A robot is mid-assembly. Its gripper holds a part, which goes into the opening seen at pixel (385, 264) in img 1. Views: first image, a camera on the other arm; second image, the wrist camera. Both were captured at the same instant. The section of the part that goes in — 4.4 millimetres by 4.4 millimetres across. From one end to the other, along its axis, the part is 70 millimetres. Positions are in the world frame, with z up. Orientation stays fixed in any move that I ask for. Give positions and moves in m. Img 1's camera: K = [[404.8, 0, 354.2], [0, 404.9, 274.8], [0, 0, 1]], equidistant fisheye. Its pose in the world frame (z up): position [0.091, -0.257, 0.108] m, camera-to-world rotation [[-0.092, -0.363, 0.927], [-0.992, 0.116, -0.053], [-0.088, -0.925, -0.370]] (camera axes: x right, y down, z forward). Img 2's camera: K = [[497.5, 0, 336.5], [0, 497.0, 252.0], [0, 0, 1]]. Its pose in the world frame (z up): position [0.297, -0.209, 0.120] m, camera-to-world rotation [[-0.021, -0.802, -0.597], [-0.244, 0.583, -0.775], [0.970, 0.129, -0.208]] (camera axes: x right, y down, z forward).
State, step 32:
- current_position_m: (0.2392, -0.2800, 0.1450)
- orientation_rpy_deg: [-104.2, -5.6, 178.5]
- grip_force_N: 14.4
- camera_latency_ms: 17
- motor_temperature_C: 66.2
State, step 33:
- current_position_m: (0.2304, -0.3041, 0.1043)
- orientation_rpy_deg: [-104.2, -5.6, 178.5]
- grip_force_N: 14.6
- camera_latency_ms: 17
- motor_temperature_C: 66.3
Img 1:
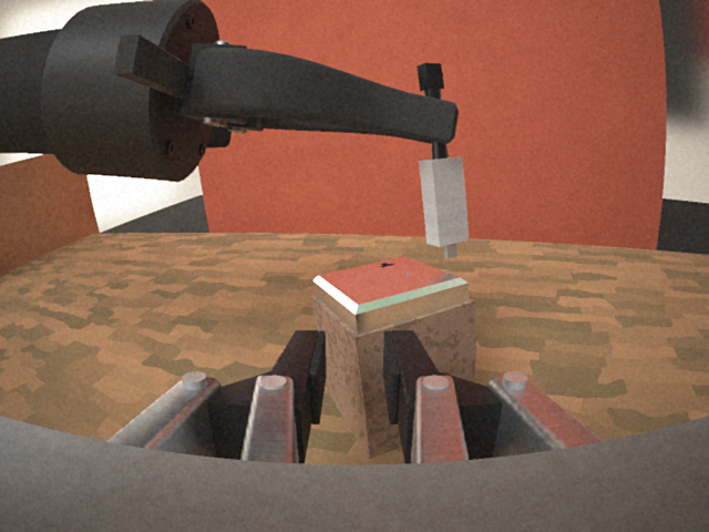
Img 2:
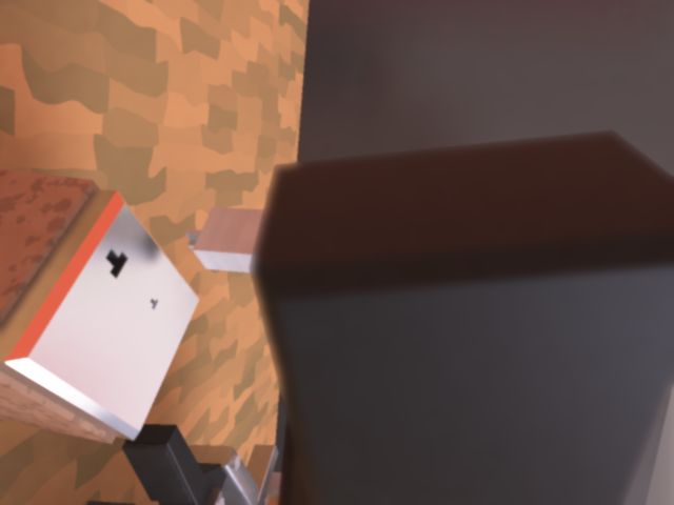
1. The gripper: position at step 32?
(0.2392, -0.2800, 0.1450)

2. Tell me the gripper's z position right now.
0.1043 m
